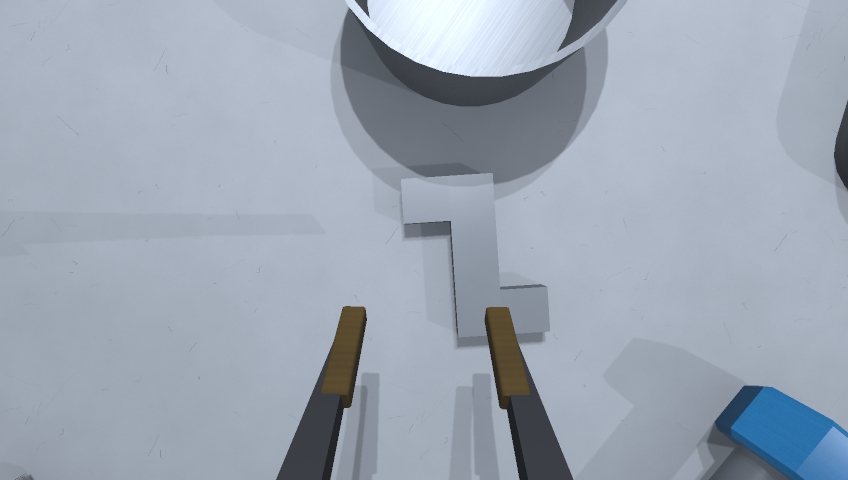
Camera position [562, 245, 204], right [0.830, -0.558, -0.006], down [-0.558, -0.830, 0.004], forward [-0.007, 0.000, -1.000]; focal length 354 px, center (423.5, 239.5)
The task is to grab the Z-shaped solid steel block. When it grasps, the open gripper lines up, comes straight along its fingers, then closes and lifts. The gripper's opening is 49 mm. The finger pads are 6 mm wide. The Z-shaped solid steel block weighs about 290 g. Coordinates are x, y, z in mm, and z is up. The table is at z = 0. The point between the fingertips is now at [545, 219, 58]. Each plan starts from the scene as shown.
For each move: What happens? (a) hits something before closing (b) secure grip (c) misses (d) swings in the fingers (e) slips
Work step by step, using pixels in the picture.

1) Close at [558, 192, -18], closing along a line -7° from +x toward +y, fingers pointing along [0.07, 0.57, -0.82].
Open fingertips: [432, 329] and [502, 293]
Their height above the table: -18 mm
Way in: a finger hits the Z-shaped solid steel block at [546, 330].
Answer: a

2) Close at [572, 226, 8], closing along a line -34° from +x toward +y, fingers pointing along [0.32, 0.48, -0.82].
Open fingertips: [416, 257] and [505, 257]
Their height above the table: 8 mm
Way in: clear.
The fingers overlap it by 6 mm from their tips.
Width at the pads: 24 mm
Once gripped, the pads press on it head-on.
Weight: about 290 g
Center of mass: [474, 254]
The pads can hold that.
Answer: b

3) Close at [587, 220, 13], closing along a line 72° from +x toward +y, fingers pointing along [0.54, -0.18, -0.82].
Open fingertips: [477, 206] and [501, 294]
Their height above the table: 13 mm
Way in: a finger hits the Z-shaped solid steel block at [470, 206].
Answer: a

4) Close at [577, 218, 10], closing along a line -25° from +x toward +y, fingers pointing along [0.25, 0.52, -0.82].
Open fingertips: [431, 269] and [520, 256]
Their height above the table: 10 mm
Way in: clear.
The fingers overlap it by 3 mm from their tips.
Width at the pads: 24 mm
Once gripped, the pads press on it about 5° from head-on.
Weight: about 290 g
Center of mass: [474, 254]
The pads can hold that.
Answer: b

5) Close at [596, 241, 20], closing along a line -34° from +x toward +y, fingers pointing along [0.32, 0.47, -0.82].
Open fingertips: [437, 208] and [531, 209]
Their height above the table: 20 mm
Way in: clear.
Between the pads: nothing. They close 9 mm short of it.
Answer: c

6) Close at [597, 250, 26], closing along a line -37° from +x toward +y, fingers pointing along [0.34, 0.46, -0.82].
Open fingertips: [428, 188] and [526, 193]
Their height above the table: 26 mm
Way in: clear.
Between the pads: nothing. They close 17 mm short of it.
Answer: c
